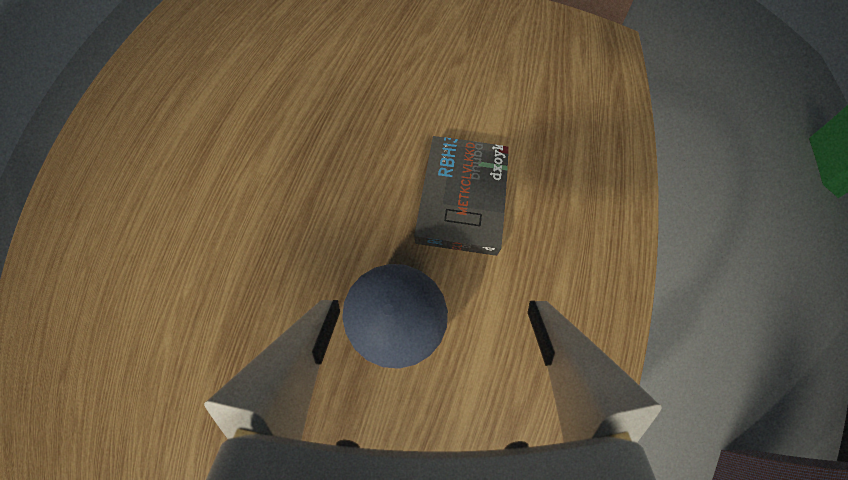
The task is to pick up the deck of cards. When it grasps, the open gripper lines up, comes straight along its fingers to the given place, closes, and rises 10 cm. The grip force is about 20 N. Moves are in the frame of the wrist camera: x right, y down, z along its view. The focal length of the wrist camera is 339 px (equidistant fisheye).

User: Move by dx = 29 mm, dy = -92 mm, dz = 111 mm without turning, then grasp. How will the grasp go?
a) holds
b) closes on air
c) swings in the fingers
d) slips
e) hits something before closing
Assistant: b
